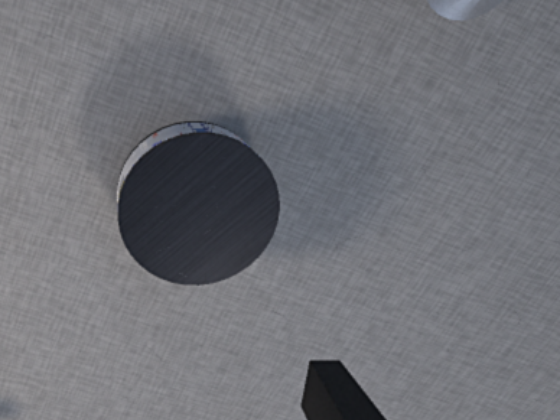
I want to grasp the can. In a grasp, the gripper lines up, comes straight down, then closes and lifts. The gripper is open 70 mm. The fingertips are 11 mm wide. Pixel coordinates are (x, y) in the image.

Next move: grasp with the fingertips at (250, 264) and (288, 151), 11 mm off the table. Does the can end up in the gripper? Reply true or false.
false
